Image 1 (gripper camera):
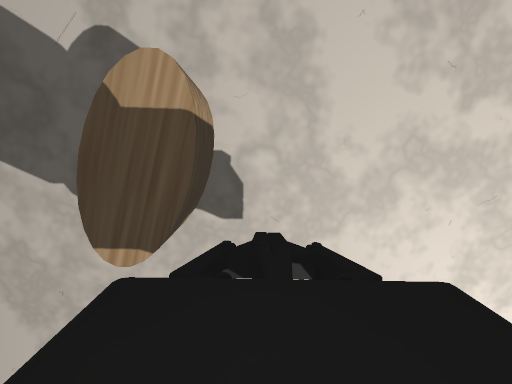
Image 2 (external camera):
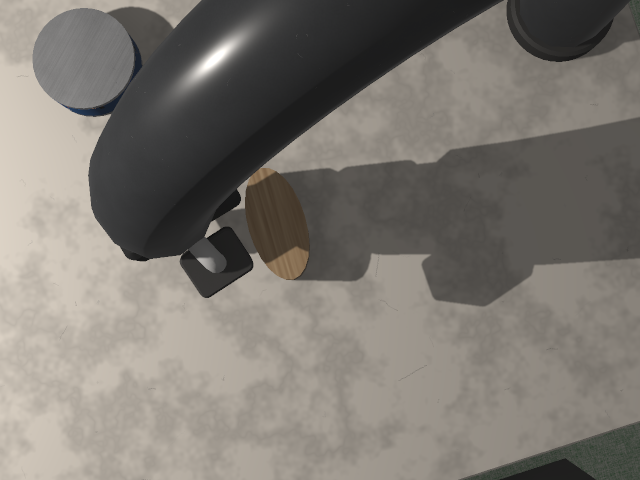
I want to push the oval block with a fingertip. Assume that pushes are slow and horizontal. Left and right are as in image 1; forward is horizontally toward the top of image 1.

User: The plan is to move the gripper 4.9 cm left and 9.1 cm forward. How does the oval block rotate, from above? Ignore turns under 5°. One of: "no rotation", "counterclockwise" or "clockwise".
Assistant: counterclockwise

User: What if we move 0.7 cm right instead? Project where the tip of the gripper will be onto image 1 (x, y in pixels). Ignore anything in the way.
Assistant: (280, 242)

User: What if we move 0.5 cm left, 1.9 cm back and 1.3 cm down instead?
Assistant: (257, 262)
